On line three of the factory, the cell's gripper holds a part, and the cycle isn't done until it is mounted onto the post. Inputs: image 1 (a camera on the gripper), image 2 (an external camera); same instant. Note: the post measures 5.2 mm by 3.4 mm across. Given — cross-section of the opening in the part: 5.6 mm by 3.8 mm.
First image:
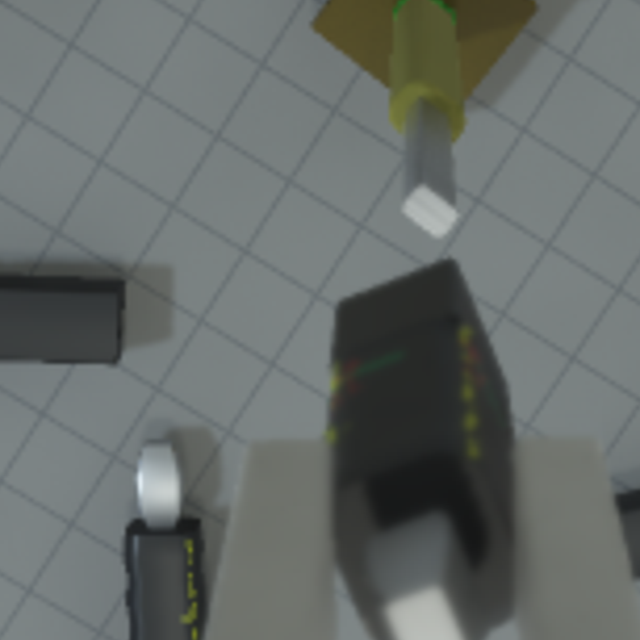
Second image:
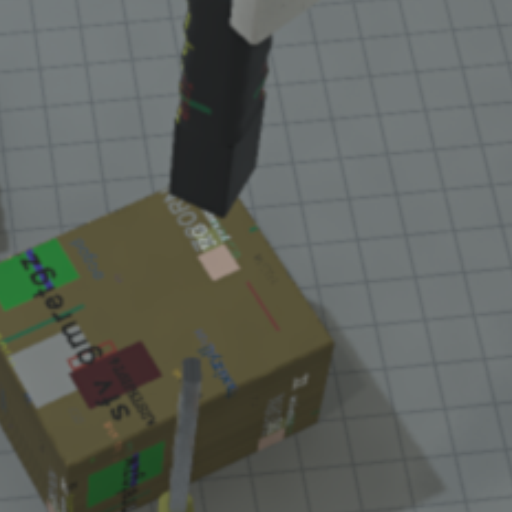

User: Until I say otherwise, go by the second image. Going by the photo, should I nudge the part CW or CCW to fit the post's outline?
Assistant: Nudge it 30° CCW.
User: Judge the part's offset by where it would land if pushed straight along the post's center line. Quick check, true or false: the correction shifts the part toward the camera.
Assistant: True
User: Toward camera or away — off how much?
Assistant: 1.3 mm away from the camera.
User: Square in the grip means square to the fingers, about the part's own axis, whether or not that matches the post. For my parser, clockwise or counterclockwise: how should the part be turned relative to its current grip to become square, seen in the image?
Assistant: clockwise
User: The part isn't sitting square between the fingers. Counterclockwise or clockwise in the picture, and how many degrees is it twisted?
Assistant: Counterclockwise, 21°
